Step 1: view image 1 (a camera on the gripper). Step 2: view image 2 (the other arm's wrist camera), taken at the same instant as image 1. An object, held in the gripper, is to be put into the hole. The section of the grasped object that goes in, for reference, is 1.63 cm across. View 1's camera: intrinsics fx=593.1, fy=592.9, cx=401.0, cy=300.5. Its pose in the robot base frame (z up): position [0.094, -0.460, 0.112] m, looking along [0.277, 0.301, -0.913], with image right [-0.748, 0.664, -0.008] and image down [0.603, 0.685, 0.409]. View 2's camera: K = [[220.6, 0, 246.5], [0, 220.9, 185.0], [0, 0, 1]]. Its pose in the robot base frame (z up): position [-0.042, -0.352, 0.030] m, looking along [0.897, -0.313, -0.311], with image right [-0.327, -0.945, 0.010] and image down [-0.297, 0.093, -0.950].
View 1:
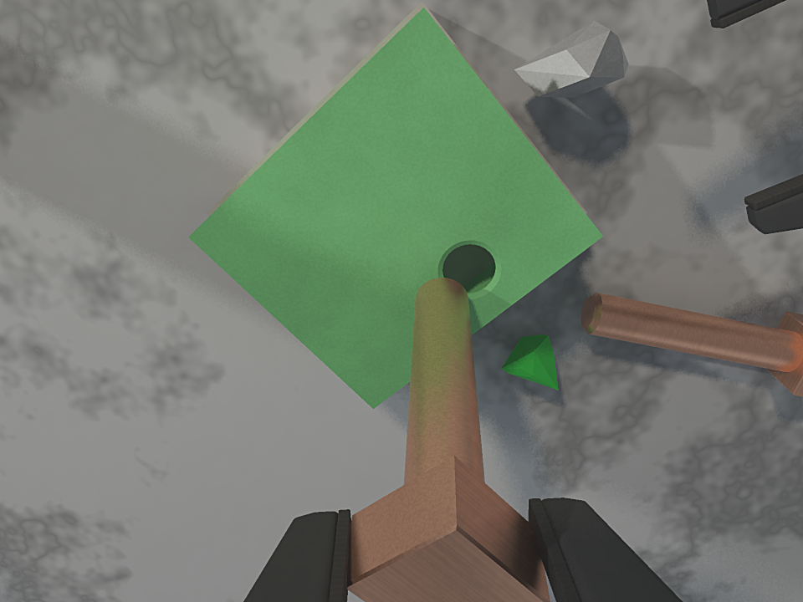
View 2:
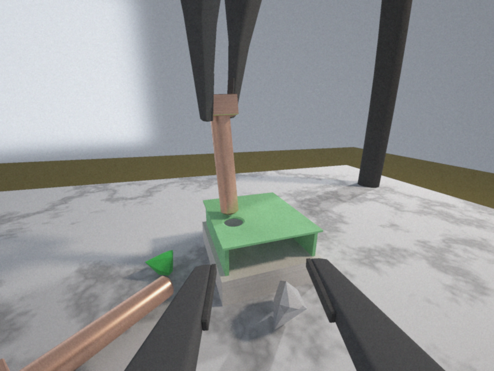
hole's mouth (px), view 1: [469, 270]
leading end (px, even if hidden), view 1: [441, 297]
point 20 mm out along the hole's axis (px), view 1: [476, 296]
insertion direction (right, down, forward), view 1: [0.01, -0.41, 0.91]
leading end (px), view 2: [229, 212]
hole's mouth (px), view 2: [233, 221]
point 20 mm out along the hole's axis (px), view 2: [233, 199]
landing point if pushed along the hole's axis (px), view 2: [229, 215]
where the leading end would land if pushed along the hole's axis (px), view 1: [441, 293]
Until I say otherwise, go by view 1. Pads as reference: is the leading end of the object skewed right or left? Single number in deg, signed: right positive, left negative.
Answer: 5
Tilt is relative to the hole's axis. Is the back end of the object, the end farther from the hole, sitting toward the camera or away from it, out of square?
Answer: Away from it
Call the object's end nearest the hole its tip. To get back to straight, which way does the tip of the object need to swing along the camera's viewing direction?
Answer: Away from the camera
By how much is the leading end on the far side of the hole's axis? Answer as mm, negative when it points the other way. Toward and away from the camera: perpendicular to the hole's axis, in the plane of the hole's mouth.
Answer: 5.7
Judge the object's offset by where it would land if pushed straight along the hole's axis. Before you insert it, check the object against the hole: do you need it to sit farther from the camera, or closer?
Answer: Closer
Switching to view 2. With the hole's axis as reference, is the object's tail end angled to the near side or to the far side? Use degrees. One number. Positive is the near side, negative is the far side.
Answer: -5
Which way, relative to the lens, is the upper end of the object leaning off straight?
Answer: Away from the lens
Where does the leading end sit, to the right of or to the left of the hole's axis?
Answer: left
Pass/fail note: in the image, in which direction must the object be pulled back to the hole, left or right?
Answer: Right
